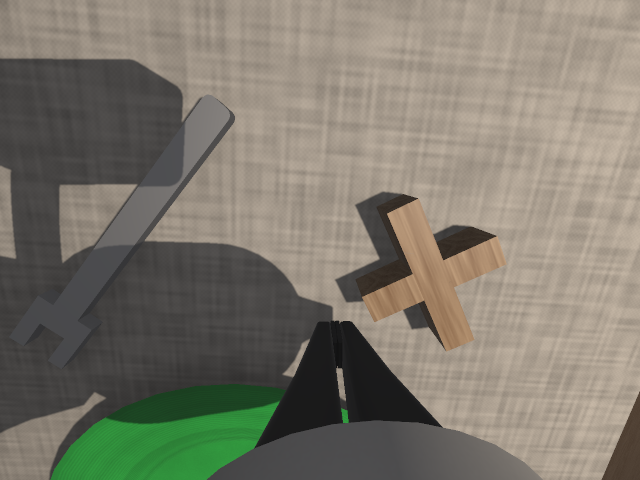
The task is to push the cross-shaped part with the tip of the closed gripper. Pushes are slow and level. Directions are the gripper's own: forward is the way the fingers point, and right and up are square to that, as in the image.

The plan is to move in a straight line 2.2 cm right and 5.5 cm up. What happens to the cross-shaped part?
It slides, and turns clockwise by about 45° (seen from above).
